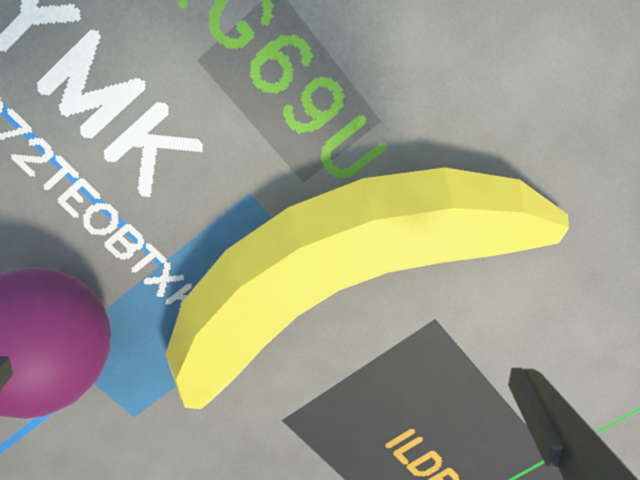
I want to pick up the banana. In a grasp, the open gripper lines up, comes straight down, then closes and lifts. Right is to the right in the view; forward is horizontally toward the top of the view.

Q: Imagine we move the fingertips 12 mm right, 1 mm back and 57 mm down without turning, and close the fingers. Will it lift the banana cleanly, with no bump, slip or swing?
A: No.

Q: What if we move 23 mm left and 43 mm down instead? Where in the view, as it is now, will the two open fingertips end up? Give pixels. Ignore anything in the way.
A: (2, 271) and (378, 280)

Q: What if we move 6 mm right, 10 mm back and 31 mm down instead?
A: (98, 324) and (490, 333)
